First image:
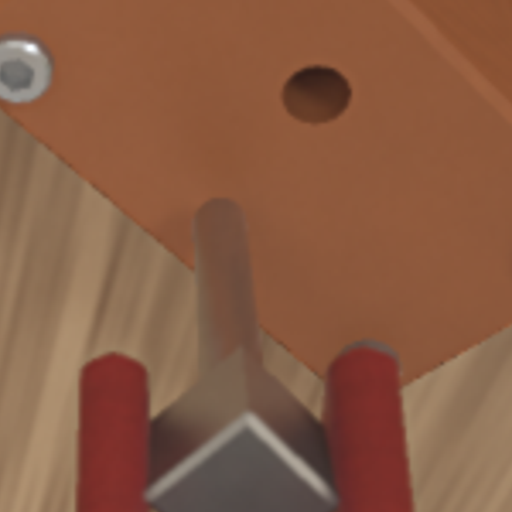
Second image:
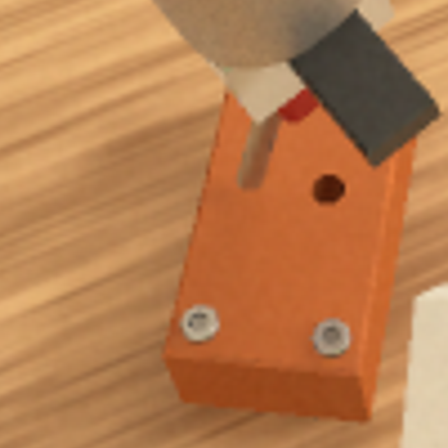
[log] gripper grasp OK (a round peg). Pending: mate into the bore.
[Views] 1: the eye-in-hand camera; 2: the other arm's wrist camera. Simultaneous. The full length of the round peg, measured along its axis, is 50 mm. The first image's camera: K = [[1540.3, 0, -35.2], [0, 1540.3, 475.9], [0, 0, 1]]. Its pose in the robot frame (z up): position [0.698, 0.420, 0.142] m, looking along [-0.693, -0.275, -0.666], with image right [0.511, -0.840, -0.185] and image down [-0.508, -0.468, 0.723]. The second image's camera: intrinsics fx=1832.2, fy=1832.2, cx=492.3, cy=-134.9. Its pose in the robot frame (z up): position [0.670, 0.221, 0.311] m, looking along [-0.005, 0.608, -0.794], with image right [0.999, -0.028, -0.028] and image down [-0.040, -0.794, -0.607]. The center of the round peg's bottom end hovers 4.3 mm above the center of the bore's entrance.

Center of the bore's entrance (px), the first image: [316, 95]
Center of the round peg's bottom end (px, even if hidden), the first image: [219, 220]
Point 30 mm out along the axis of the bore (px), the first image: [303, 318]
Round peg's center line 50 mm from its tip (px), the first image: [242, 503]
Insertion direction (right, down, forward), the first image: [0.18, -0.72, 0.67]
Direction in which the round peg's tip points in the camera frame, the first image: [0.11, -0.51, 0.86]
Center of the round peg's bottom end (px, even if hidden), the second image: [249, 181]
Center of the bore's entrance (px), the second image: [328, 189]
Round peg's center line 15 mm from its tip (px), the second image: [263, 132]
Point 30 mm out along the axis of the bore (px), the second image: [309, 103]
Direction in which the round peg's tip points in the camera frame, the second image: [-0.25, 0.66, 0.70]
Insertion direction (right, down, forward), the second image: [0.03, 0.61, 0.79]
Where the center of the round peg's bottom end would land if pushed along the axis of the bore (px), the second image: [252, 192]
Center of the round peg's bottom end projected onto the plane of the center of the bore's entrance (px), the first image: [222, 191]

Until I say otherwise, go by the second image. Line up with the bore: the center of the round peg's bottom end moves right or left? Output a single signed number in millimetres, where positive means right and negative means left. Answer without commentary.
12.8

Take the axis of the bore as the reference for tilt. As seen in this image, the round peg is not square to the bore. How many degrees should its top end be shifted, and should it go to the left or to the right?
17 degrees, to the left

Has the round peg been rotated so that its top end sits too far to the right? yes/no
yes
